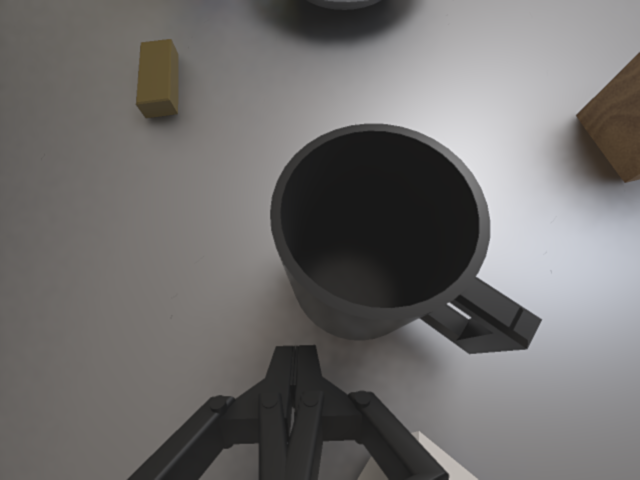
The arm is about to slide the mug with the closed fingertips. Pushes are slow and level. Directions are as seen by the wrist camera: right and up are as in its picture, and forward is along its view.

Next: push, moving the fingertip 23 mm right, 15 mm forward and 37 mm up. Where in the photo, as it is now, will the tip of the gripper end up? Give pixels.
(352, 255)

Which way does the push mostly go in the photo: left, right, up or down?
up

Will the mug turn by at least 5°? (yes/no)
yes
